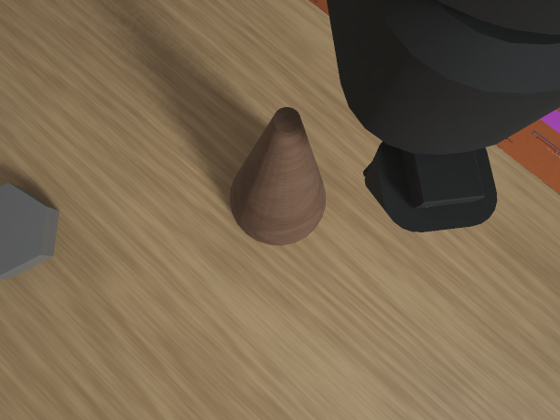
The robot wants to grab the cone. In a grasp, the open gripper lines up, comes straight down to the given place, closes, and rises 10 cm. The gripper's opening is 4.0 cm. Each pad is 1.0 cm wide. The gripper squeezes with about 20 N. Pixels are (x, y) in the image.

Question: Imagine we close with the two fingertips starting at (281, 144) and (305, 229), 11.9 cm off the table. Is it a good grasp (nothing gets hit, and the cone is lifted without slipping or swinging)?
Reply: No.
